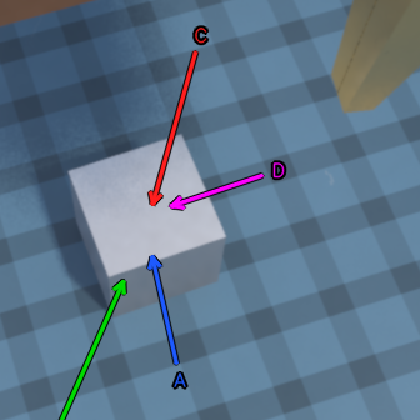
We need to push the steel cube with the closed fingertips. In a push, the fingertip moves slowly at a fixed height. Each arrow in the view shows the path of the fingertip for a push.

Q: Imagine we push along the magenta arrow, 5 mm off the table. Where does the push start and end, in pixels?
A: From [261, 175] to [172, 205]

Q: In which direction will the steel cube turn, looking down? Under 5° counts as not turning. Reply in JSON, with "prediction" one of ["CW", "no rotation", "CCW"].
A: {"prediction": "CCW"}
